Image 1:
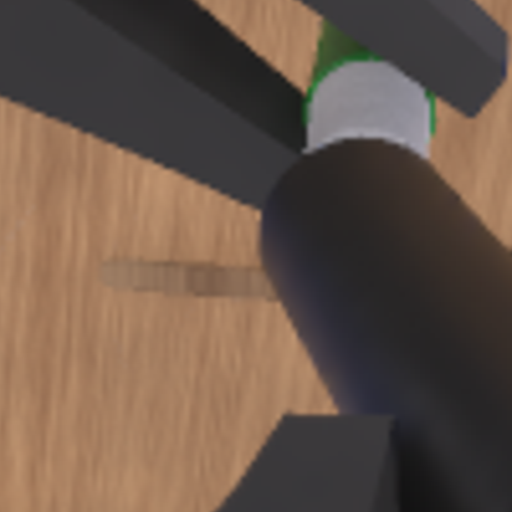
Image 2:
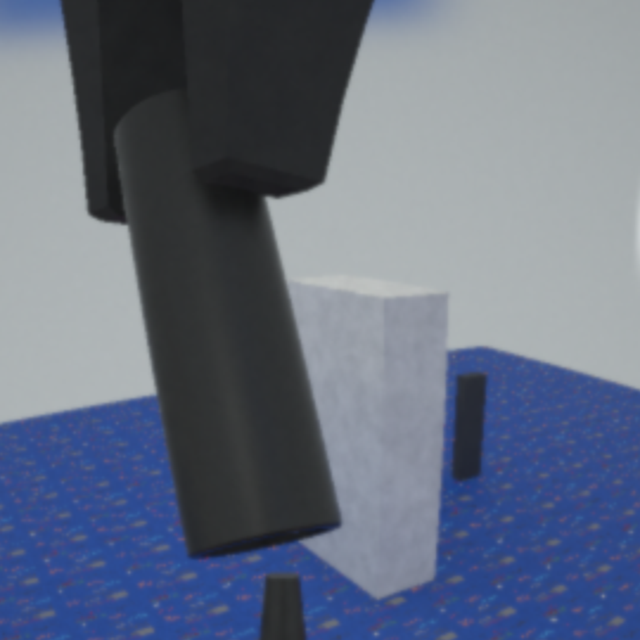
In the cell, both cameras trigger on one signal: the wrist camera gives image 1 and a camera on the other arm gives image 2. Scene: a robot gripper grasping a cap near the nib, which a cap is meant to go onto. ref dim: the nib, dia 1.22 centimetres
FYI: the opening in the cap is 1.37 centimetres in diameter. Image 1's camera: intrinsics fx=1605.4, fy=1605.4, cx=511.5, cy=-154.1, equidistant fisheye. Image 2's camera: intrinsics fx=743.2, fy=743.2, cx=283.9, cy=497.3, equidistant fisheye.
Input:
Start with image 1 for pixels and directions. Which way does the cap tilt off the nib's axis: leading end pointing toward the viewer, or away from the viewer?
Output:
Away

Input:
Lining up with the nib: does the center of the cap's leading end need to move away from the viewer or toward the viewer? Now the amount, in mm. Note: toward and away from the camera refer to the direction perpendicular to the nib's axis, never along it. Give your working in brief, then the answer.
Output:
Image 1: leading end at (355, 230), nib at (358, 235)
Image 2: leading end at (265, 543), nib at (282, 575)
Let g be the gap along the axis, d the offset away from image 1's camera, and s the offset to the right in image 1
s ≈ -0.3 mm
In image 1 it looks -0.4 mm out along the axis: 0.43 g + 0.9 d = -0.4
In image 2 it looks 3.3 mm out along the axis: 0.98 g + 0.1 d + 0.17 s = 3.3
Solving: g = 3.6 mm, d = -2.2 mm
So: 2.2 mm away

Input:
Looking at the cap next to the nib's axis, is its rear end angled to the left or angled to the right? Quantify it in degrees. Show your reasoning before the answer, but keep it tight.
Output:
Leading end at (355, 230)
30 mm back along its center line: (476, 402)
If it were straight, that would be at (336, 425)
The difference has a component of 137.5 px to the right
At about 15.57 px/mm, that's 137.5 / 15.57 = 8.8 mm
Its rear end leans asin(8.8 / 30) = 17° that way, so its leading end points to the left
So: 17° right
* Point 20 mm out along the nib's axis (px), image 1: (347, 351)
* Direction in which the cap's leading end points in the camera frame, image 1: [-0.35, -0.16, 0.93]
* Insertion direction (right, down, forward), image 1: [-0.05, -0.20, 0.98]
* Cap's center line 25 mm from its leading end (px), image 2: (218, 319)
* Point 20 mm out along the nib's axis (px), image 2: (281, 384)
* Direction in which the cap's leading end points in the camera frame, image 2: [0.21, 0.97, -0.13]
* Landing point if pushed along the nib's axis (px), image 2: (266, 577)
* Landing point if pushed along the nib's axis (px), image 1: (357, 212)
